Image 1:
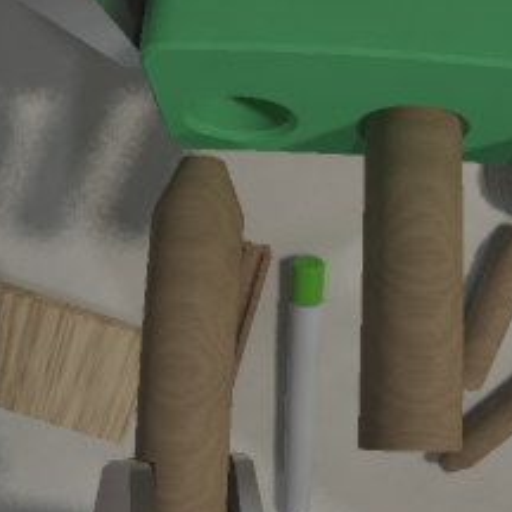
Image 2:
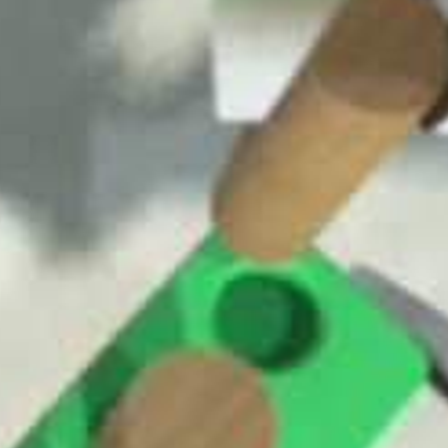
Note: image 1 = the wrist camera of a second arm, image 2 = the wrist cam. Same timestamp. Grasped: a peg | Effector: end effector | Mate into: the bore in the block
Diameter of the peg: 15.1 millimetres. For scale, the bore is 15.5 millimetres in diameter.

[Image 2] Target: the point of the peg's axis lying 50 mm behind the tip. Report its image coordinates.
[344, 89]
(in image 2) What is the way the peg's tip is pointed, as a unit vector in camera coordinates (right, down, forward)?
[-0.11, 0.07, 0.99]
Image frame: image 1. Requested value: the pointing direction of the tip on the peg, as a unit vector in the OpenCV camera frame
[0.06, -0.99, 0.10]
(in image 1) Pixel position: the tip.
[203, 161]
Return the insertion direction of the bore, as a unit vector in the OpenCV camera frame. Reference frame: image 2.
[-0.12, 0.03, 0.99]
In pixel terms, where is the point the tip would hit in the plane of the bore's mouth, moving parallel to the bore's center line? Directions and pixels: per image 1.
[204, 141]
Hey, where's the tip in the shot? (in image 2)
[252, 230]
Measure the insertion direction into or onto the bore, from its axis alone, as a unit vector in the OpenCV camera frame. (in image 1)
[0.03, -0.99, 0.14]
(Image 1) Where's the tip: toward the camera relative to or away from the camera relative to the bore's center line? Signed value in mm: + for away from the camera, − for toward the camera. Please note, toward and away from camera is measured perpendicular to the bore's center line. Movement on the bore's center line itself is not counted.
10
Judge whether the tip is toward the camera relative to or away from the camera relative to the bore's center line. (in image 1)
away
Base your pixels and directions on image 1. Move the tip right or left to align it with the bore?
right
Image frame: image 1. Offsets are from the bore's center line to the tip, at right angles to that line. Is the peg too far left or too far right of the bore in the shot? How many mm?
Left, 5 mm
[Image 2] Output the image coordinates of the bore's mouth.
[269, 314]
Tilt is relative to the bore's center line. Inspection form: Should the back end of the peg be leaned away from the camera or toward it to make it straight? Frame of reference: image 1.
The back end should be leaned 2° toward the camera.
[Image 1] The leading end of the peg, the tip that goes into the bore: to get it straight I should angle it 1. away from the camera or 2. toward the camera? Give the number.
1
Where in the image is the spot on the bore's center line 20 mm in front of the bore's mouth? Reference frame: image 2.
[303, 286]
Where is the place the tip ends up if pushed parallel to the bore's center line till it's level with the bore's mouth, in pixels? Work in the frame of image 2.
[247, 236]
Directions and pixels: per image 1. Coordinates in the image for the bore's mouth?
[240, 120]
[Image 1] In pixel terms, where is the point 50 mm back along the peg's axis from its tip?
[181, 467]
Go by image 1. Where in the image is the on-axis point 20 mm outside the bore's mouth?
[232, 245]
